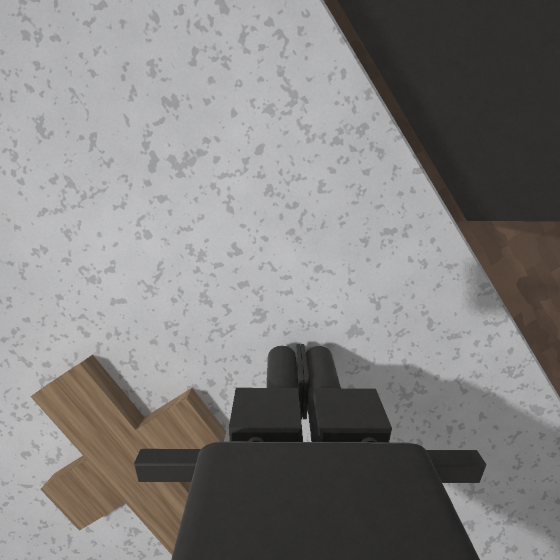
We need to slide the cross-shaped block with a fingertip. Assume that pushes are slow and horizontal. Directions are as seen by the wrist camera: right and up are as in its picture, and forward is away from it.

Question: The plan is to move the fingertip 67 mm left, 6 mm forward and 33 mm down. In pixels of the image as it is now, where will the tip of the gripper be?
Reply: (164, 425)

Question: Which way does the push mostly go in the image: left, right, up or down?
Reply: left

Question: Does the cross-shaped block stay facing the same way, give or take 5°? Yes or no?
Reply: No

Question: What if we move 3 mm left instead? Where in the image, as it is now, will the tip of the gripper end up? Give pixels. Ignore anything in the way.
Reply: (294, 362)
